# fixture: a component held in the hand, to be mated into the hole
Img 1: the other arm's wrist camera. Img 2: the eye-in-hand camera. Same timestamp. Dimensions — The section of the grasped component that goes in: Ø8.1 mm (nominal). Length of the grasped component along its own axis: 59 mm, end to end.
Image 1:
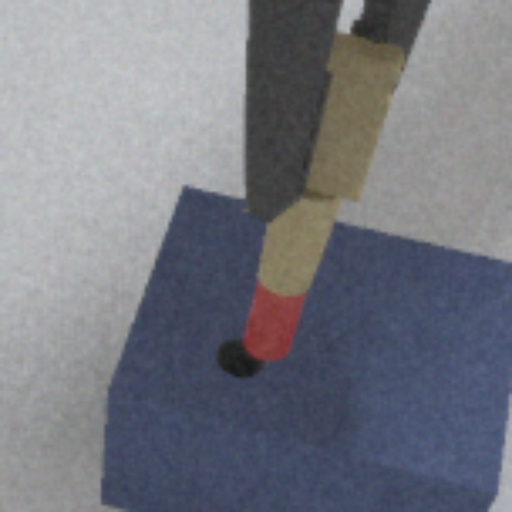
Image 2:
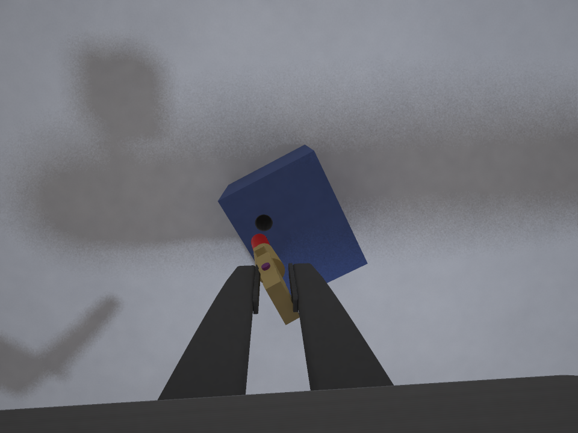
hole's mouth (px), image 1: [240, 357]
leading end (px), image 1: [265, 345]
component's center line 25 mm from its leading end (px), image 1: [297, 232]
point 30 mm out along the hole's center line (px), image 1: [264, 248]
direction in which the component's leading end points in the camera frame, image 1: [-0.09, 0.69, 0.72]
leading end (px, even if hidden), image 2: [259, 241]
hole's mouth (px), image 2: [263, 222]
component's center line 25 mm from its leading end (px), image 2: [266, 261]
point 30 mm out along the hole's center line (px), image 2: [262, 245]
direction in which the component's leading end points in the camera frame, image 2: [-0.22, -0.25, 0.94]
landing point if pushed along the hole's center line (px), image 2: [259, 233]
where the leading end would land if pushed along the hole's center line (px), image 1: [257, 382]
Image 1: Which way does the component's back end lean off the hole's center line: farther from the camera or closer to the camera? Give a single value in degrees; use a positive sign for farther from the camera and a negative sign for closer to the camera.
9.5
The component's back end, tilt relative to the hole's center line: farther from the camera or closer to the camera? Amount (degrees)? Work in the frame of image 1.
9.5° farther
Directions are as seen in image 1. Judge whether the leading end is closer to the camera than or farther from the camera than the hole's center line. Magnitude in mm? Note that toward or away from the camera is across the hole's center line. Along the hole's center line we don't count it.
4.7 mm closer
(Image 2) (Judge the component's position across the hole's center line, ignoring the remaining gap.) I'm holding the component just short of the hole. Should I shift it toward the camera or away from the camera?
I should shift it toward the camera.
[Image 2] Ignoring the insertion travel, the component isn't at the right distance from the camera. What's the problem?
It's too far from the camera.
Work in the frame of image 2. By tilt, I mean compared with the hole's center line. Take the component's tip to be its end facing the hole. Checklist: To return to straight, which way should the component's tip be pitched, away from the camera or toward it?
The tip should be pitched 4.1° toward the camera.
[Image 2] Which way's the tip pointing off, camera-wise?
Away from the camera.
